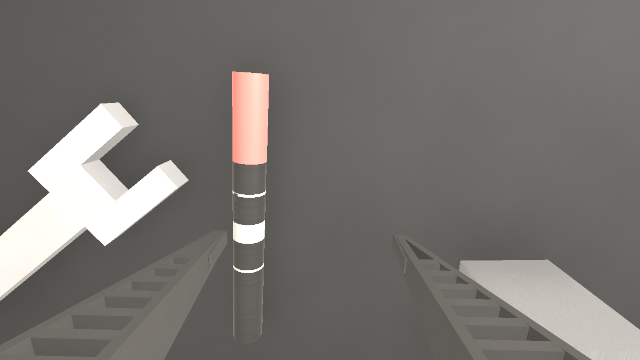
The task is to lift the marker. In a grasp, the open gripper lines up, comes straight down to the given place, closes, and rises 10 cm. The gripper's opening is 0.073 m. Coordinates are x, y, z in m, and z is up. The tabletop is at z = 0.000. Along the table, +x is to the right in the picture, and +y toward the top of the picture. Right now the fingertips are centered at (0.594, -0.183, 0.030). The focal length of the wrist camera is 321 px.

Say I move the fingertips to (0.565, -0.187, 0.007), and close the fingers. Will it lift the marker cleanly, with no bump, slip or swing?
Yes
